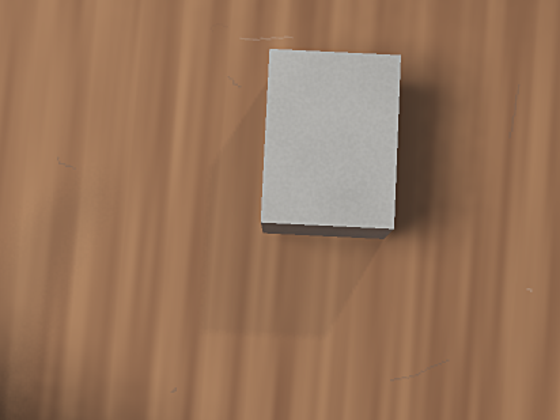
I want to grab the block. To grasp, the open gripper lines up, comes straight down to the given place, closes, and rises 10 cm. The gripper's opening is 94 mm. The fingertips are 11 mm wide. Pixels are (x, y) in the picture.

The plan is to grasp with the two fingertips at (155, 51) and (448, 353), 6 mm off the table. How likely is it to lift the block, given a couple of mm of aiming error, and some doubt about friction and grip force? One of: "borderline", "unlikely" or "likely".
borderline
